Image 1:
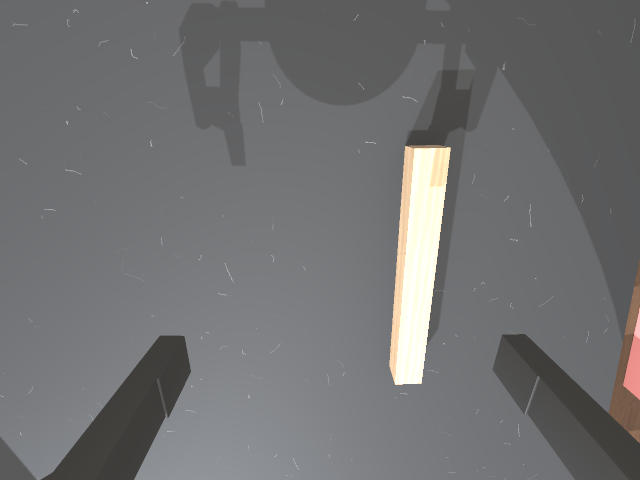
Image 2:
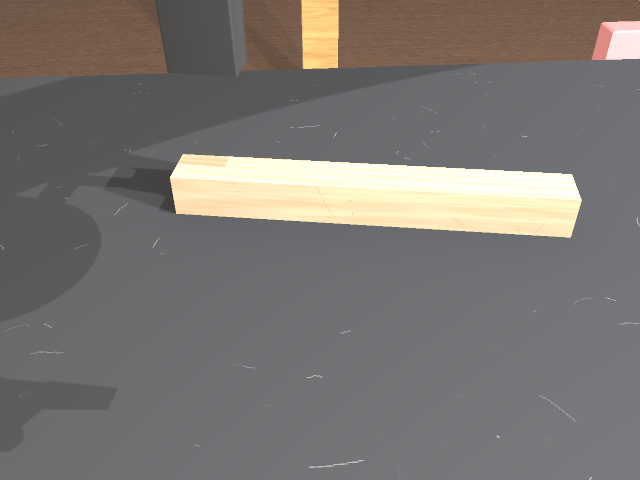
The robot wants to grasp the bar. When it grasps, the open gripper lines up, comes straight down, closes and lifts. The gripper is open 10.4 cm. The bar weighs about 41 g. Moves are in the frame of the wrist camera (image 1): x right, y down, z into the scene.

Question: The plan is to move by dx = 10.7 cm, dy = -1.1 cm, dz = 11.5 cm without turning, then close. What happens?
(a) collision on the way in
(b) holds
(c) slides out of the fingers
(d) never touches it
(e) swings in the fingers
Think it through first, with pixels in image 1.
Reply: Open fingertips: (408, 278) and (553, 277)
Their height above the table: 0.6 cm
Way in: a finger hits the bar at (412, 296).
Answer: a
